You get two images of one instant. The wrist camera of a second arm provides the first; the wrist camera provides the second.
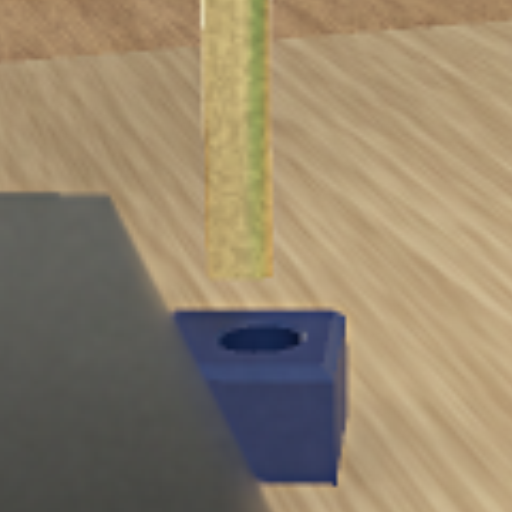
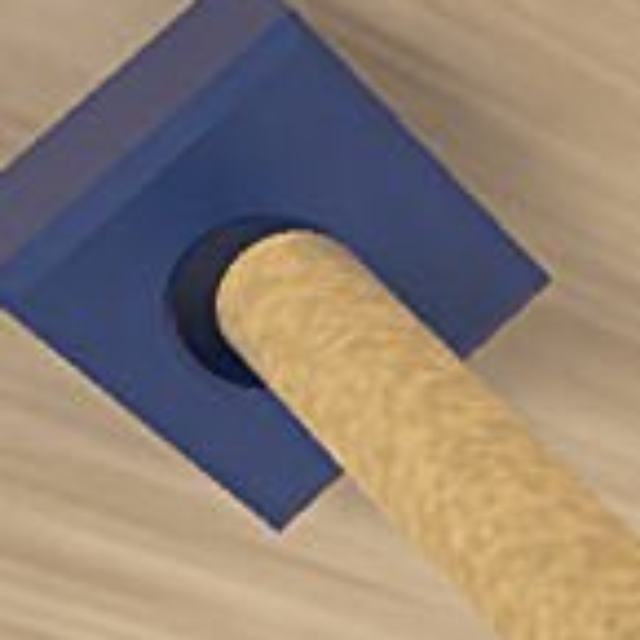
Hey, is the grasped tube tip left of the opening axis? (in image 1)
yes
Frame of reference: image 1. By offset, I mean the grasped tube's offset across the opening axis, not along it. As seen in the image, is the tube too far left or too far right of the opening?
Too far left
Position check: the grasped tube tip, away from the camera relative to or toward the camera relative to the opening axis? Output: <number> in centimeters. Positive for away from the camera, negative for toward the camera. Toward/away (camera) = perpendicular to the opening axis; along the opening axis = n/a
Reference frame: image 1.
-0.3
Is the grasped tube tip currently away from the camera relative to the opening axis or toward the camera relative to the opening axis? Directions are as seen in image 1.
toward
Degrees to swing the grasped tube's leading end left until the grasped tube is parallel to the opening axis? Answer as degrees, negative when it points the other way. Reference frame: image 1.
-1
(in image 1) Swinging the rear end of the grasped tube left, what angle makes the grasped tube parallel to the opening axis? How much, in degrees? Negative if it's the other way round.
1
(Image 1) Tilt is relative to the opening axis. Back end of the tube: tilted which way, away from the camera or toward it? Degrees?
Away from the camera, 15°
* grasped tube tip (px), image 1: [240, 277]
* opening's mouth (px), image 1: [260, 335]
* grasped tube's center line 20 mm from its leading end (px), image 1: [237, 147]
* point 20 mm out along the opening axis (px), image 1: [255, 216]
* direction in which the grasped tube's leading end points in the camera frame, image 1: [0.01, 0.99, 0.15]
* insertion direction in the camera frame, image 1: [0.03, 0.91, 0.40]
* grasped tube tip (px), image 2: [291, 299]
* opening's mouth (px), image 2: [270, 310]
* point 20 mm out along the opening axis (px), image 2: [338, 396]
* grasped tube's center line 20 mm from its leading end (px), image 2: [424, 437]
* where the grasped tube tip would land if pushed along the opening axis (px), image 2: [254, 254]
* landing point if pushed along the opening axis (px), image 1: [242, 344]
